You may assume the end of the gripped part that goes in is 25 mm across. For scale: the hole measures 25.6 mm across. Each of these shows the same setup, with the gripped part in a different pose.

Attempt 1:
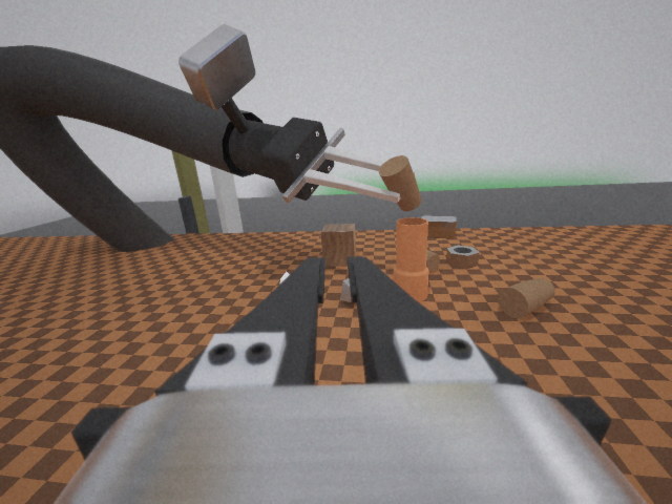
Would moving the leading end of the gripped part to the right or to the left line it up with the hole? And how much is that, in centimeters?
Right, 0.17 cm

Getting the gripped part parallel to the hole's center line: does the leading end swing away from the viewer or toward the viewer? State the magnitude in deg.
Toward, 28.4 deg

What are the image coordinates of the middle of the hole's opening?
(412,221)

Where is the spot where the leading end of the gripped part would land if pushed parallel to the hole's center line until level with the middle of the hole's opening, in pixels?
(410,219)

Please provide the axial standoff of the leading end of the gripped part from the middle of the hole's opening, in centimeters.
1.52 cm

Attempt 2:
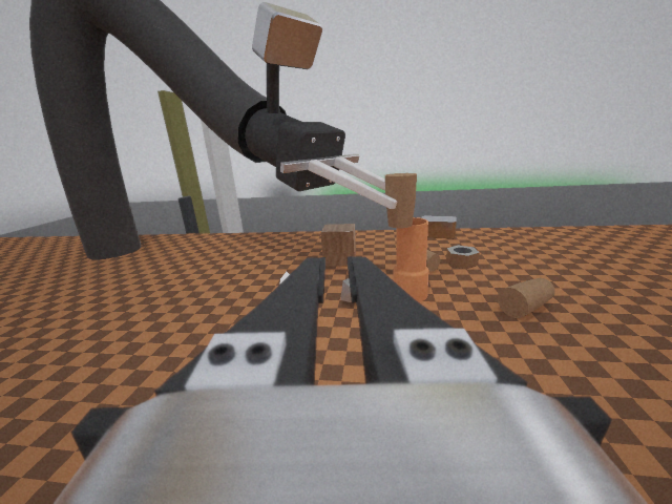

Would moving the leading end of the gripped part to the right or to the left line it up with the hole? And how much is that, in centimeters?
Right, 1.04 cm

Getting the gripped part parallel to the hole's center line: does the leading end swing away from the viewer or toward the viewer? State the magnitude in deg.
Away, 1.0 deg

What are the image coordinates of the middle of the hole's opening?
(412,221)

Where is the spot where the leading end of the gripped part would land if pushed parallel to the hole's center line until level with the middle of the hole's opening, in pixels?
(400,225)

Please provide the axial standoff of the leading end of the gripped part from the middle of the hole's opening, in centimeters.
0.03 cm

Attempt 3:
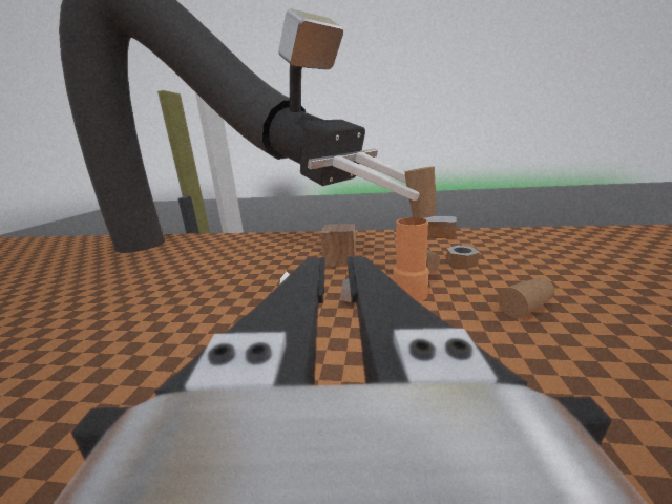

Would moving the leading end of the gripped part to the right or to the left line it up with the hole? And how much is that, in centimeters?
Left, 1.07 cm

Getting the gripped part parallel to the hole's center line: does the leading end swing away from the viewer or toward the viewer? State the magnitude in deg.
Away, 2.6 deg

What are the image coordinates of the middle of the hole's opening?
(412,221)

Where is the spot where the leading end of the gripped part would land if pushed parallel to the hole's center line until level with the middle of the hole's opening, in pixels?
(424,217)

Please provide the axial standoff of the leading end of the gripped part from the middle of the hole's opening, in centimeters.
0.20 cm

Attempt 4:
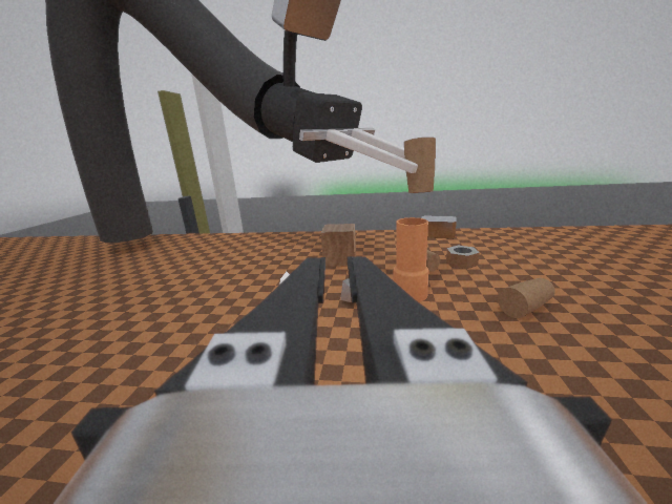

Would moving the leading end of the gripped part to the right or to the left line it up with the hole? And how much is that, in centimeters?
Left, 0.68 cm

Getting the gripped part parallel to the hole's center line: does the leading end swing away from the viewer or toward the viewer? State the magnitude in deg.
Away, 11.0 deg

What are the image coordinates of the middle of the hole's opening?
(412,221)

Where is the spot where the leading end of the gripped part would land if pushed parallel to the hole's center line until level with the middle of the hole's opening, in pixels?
(419,222)

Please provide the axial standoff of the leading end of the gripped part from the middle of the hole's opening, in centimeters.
2.69 cm
